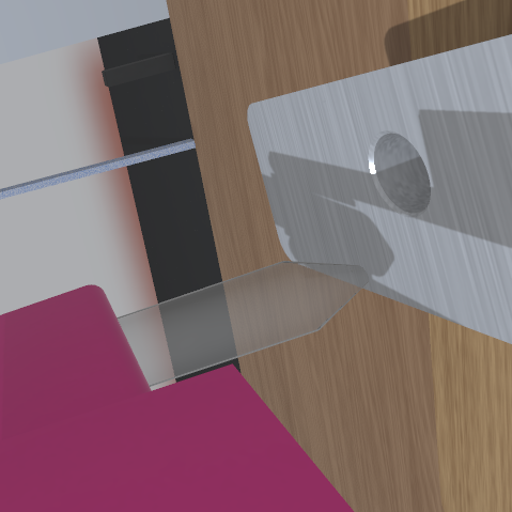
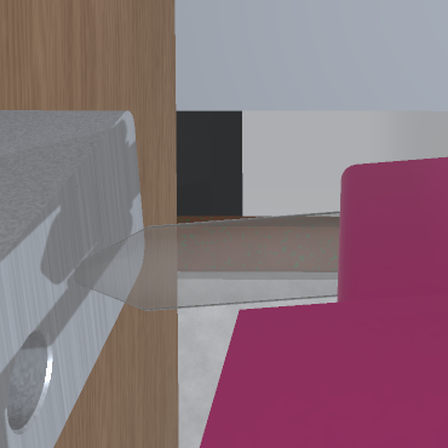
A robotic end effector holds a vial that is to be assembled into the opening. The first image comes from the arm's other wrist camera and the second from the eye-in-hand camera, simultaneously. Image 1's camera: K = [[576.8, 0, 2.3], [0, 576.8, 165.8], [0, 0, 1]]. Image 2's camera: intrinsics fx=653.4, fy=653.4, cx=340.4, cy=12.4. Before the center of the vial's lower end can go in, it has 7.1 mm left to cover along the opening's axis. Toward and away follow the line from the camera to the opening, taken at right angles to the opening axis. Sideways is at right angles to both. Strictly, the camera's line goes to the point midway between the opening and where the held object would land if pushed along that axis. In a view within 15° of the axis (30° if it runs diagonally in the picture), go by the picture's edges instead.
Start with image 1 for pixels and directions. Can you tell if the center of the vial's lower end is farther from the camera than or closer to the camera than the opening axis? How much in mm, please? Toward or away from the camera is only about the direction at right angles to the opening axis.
farther, 8 mm

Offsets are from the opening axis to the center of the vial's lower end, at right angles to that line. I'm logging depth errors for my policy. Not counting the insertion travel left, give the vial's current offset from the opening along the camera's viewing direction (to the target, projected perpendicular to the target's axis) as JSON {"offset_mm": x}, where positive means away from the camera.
{"offset_mm": 8}
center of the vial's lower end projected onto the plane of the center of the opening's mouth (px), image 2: [32, 272]
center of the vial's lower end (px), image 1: [362, 274]
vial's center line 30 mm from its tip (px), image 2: [268, 258]
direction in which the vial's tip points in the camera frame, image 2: [-1.00, 0.08, 0.02]
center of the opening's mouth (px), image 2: [31, 379]
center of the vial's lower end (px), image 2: [78, 272]

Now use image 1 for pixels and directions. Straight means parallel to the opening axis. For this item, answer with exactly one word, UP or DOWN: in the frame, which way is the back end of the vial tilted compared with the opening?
DOWN
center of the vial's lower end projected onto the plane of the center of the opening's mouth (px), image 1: [404, 263]

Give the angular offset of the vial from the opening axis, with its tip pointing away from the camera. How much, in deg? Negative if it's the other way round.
-2
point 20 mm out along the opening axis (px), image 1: [275, 205]
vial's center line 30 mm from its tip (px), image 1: [193, 331]
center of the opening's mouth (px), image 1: [397, 174]
